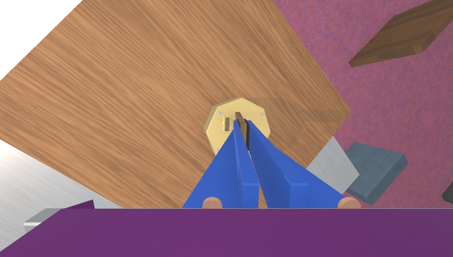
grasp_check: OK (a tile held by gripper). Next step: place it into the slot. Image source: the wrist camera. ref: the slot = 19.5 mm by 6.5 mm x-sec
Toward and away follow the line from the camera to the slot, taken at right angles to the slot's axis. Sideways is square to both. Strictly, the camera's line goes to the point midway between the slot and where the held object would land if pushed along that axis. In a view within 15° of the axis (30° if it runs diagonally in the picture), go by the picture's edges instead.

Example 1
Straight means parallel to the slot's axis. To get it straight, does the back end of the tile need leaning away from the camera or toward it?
Away from the camera

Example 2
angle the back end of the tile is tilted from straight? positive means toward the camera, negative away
+12°

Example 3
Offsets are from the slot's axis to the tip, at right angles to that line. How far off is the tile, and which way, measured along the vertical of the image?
13.1 mm toward the top

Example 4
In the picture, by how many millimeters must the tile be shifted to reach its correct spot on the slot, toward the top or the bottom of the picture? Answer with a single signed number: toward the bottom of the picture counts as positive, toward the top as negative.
+13.1 mm

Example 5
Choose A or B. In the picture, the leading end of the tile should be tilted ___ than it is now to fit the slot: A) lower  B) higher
A

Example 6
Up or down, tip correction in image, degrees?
Down 9°

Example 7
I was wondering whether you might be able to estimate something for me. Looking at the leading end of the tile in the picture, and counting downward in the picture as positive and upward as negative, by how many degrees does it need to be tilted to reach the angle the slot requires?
+9°

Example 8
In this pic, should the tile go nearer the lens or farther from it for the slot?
Nearer

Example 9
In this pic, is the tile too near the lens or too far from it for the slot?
Too far
